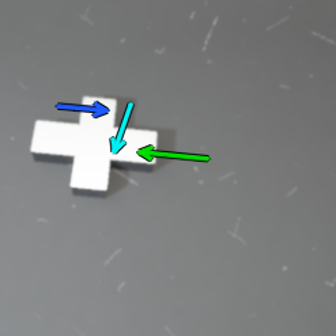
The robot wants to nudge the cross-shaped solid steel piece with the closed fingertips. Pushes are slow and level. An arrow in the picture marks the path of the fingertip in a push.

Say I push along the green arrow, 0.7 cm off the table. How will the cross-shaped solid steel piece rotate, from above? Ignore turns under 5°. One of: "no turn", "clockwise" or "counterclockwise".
no turn
